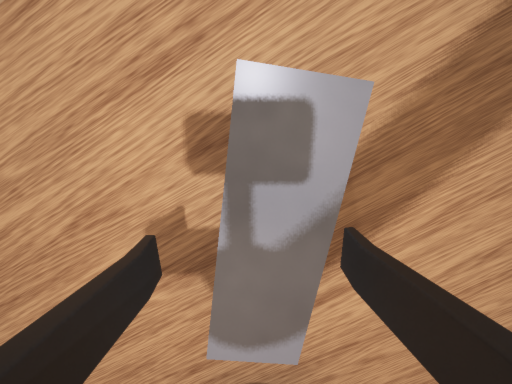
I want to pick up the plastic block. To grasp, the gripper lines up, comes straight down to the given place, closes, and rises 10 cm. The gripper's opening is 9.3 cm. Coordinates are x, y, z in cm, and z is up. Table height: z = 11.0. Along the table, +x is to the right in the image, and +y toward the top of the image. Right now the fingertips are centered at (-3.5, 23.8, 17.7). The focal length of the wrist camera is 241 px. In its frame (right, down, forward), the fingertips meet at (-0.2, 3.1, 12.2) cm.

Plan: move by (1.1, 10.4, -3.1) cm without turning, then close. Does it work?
No

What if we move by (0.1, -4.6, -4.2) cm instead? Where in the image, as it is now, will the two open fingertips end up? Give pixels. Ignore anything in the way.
(188, 277) and (315, 271)

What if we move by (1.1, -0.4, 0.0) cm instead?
(182, 262) and (362, 254)
